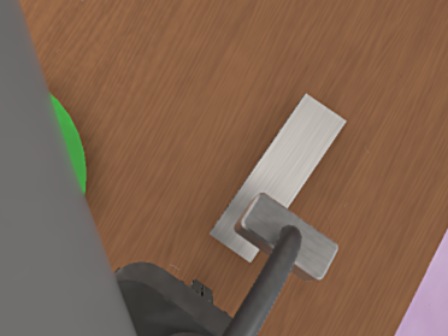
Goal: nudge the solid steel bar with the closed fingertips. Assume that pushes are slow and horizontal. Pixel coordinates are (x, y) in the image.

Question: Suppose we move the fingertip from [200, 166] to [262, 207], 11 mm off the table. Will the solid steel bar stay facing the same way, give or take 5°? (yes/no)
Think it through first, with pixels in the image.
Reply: In the image, it goes mostly right.
The center of mass is at [277, 176].
The push's line passes below the center of mass.
Pushing right, below the center of mass, turns it counterclockwise.
Answer: no
